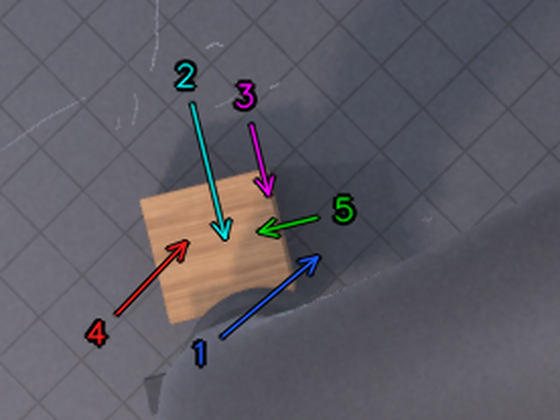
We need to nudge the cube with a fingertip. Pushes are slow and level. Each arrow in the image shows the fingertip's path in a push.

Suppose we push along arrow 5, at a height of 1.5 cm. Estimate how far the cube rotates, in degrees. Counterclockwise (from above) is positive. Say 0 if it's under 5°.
0

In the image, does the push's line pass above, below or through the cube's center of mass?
Through it

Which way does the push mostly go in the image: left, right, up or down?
left

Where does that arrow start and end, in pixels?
From (317, 217) to (260, 231)
